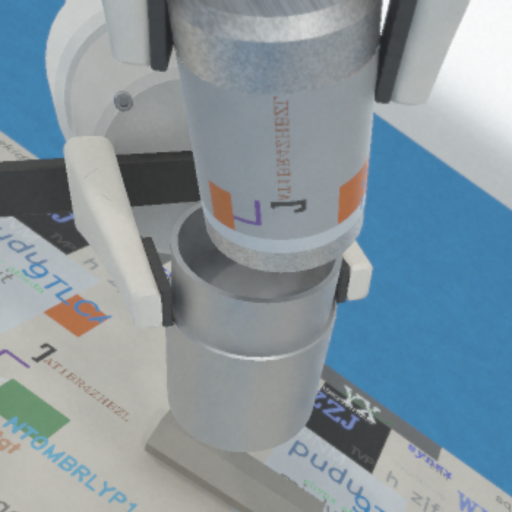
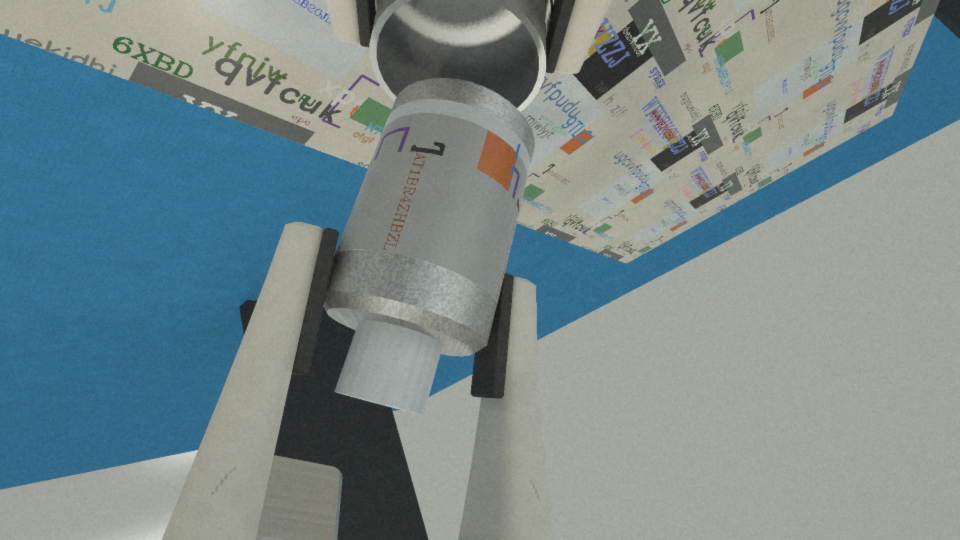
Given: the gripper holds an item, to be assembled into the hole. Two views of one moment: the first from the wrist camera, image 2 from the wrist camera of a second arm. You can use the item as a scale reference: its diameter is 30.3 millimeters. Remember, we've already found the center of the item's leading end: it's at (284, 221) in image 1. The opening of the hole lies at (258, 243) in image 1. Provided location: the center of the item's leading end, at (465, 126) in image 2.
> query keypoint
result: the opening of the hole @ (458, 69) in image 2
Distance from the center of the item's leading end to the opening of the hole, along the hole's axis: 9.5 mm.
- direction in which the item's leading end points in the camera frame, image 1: [0.02, 0.54, 0.84]
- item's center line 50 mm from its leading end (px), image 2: (393, 359)
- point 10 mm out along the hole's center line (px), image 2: (454, 107)
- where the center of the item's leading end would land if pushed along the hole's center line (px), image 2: (468, 91)
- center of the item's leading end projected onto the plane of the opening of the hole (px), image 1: (278, 260)
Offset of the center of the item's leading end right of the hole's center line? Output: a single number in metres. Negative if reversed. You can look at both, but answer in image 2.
0.0027
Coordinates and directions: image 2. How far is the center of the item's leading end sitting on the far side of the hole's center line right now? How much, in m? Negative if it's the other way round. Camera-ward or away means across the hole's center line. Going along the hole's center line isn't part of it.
0.0058
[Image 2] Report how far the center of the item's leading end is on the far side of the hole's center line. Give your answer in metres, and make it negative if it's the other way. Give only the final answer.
0.0058
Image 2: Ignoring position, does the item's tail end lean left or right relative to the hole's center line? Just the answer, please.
left
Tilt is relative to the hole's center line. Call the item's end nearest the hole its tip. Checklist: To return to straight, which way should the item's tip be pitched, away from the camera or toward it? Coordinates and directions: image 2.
The tip should be pitched 4° away from the camera.
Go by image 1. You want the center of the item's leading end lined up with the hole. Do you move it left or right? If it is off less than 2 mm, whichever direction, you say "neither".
left
